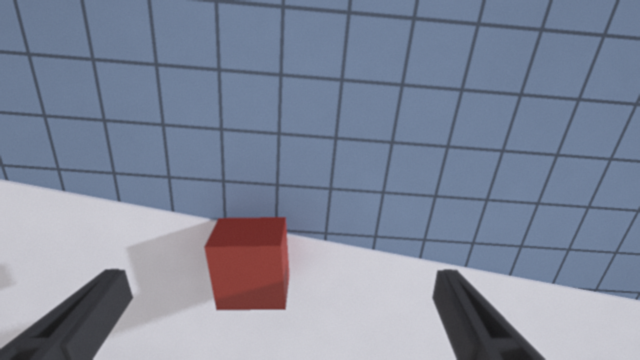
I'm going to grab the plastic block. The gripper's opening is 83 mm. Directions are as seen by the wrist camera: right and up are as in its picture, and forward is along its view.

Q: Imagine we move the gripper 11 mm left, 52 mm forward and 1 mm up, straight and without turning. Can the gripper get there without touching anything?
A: No.
